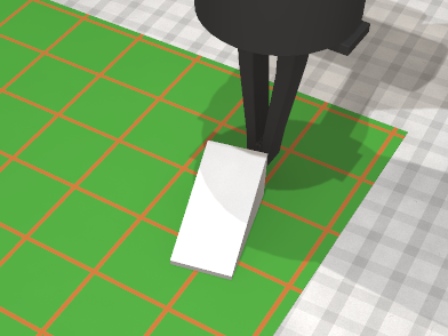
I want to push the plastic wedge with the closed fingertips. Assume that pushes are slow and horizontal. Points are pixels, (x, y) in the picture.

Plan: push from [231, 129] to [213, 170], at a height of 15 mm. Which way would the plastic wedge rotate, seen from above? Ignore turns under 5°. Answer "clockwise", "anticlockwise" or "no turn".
anticlockwise
